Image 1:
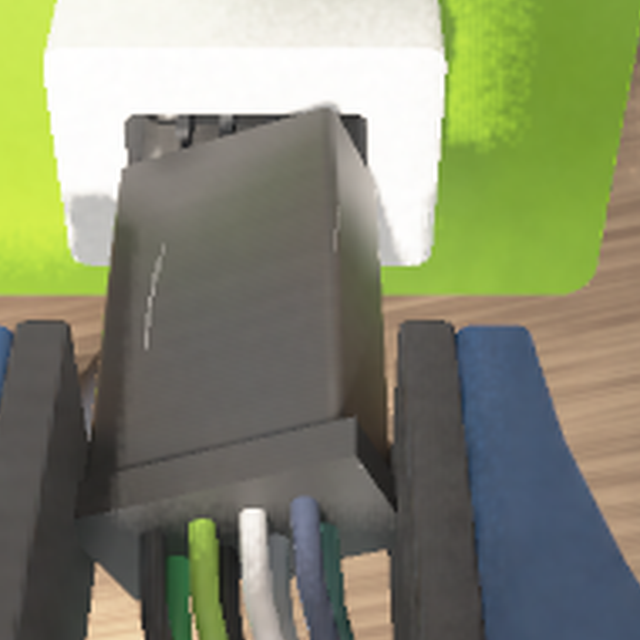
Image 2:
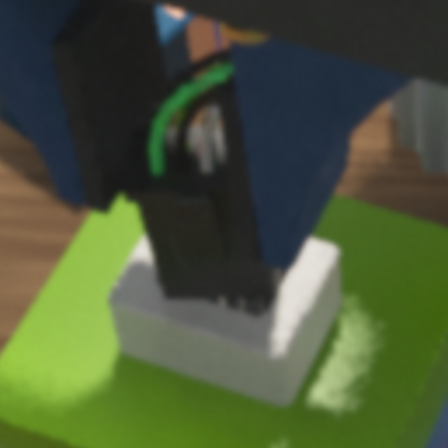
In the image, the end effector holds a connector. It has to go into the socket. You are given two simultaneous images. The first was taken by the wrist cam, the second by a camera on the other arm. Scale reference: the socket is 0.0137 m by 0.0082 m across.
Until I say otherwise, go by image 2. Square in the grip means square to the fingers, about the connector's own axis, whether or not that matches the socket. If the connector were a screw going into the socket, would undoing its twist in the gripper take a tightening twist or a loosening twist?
It would take a tightening twist of 22 degrees.
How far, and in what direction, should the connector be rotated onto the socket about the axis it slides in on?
22 degrees clockwise
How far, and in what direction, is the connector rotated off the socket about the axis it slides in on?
22 degrees counterclockwise
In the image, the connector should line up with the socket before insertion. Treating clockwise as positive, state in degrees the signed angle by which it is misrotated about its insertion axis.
-22°
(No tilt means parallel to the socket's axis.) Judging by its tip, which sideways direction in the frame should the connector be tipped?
Left
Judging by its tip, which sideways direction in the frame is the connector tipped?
Right
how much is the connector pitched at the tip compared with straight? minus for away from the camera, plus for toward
-5°
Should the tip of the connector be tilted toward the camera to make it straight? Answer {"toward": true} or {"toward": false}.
{"toward": true}
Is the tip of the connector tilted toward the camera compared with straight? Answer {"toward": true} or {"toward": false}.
{"toward": false}
